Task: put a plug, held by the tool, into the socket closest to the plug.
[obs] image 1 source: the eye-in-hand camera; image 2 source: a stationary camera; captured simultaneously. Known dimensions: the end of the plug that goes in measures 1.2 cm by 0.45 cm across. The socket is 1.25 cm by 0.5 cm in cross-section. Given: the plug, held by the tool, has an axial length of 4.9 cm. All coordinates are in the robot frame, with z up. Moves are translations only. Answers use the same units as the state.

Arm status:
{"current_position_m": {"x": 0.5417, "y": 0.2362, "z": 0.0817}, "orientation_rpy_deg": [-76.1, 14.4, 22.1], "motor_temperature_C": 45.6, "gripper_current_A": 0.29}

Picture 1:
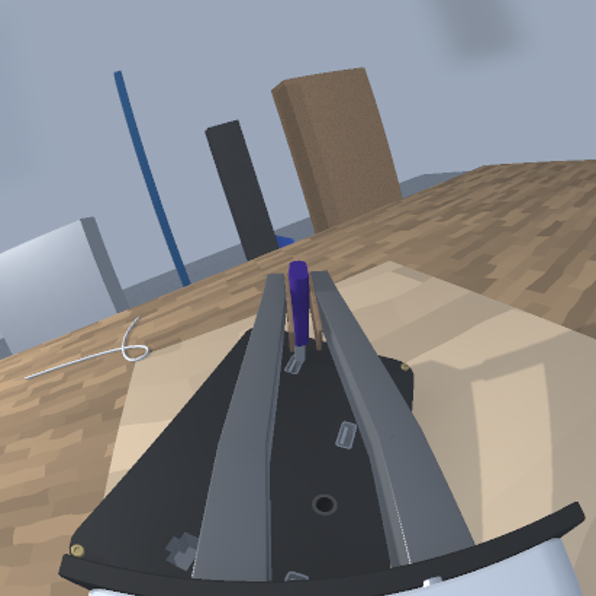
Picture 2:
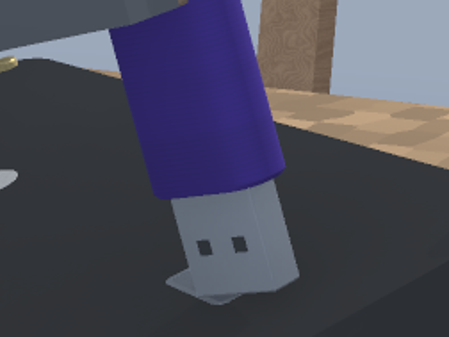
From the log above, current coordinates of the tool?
{"x": 0.5417, "y": 0.2362, "z": 0.0817}

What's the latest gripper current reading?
0.29 A
